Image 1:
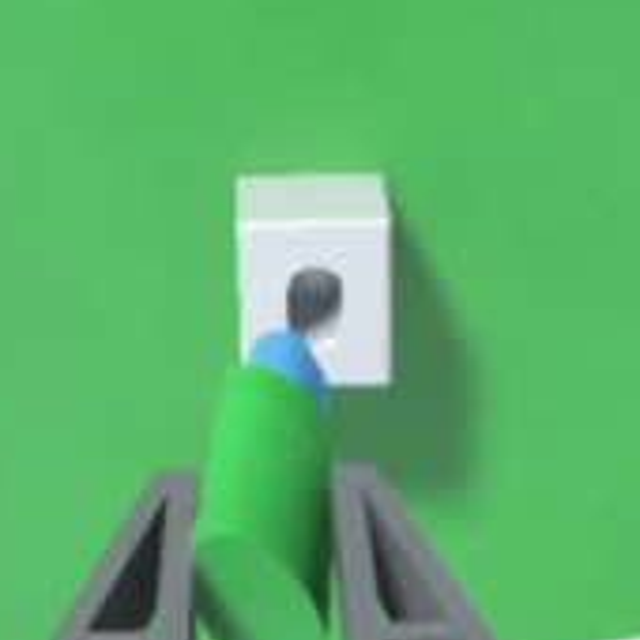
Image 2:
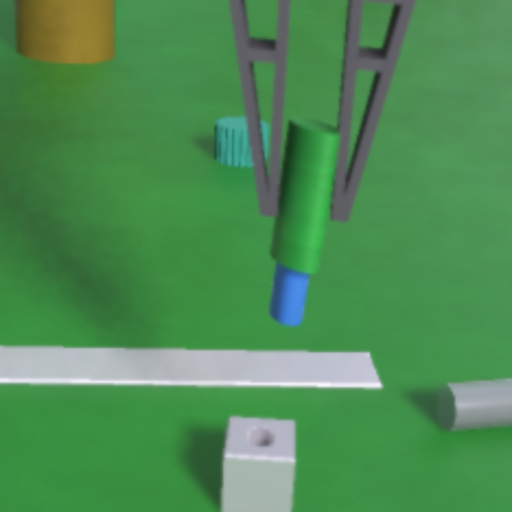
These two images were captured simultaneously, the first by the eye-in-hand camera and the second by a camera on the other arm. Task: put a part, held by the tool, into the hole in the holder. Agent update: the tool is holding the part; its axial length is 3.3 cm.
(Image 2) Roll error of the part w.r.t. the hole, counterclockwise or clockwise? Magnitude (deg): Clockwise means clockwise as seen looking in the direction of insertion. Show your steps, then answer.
Across its leading end, its midline runs from (273, 318) to (296, 318)
Matched to the hole, that would run from (271, 316) to (298, 320)
So it's rolled about 28° counterclockwise
So: counterclockwise, 28 deg

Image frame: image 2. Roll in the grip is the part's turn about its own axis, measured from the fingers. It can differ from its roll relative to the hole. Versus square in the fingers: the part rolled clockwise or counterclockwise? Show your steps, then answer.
Across its leading end, its midline runs from (273, 318) to (296, 318)
Square in the fingers, that would run from (271, 316) to (298, 320)
So it's rolled about 28° counterclockwise
So: counterclockwise

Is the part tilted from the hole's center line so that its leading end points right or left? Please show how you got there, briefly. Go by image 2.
Leading end at (284, 318)
30 mm back along its center line: (311, 146)
If it were straight, that would be at (296, 147)
The difference has a component of 15.0 px right
At about 6.1 px/mm, that's 15.0 / 6.1 = 2.5 mm
Its tail end leans asin(2.5 / 30) = 5° that way, so its leading end points left
So: left

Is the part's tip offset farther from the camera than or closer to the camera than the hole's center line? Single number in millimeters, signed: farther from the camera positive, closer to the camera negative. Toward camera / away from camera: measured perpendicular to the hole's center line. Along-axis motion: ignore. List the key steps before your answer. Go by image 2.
Image 2: leading end at (284, 318), hole at (260, 436)
Image 1: leading end at (288, 368), hole at (315, 307)
Let g be the gap along the axis, d the offset away from image 2's camera, and s the offset to the right in image 2
s ≈ 3.0 mm
In image 2 it looks 21.2 mm out along the axis: 0.88 g + 0.48 d = 21.2
In image 1 it looks 4.4 mm out along the axis: 0.37 g + 0.93 d - 0.08 s = 4.4
Solving: g = 27.3 mm, d = -5.9 mm
So: -5.9

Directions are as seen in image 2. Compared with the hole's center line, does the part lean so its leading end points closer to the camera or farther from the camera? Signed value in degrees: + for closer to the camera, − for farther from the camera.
+4

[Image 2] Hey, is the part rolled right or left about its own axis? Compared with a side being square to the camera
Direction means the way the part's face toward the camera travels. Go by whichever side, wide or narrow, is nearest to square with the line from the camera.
right
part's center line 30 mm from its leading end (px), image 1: (261, 584)
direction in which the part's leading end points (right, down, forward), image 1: [0.01, -0.52, 0.85]
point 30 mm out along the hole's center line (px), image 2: (269, 291)
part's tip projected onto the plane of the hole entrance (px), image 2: (275, 452)
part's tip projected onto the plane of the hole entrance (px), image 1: (281, 245)

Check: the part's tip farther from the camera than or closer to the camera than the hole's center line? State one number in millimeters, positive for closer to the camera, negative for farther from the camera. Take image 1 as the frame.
+6.0

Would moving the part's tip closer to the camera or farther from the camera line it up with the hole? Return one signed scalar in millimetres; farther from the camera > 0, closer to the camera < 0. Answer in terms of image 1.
+6.0
